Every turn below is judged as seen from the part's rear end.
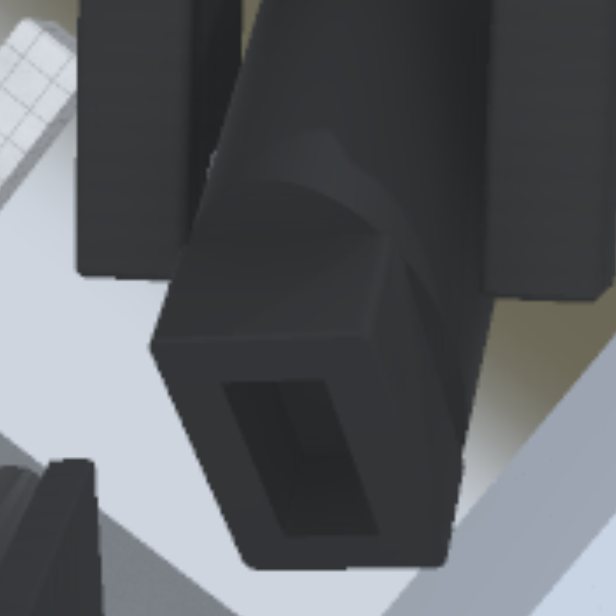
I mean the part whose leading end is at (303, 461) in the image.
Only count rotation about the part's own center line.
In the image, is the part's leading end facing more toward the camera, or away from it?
Toward
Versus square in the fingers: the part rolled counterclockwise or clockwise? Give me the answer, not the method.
Clockwise
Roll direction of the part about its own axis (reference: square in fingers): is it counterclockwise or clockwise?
Clockwise
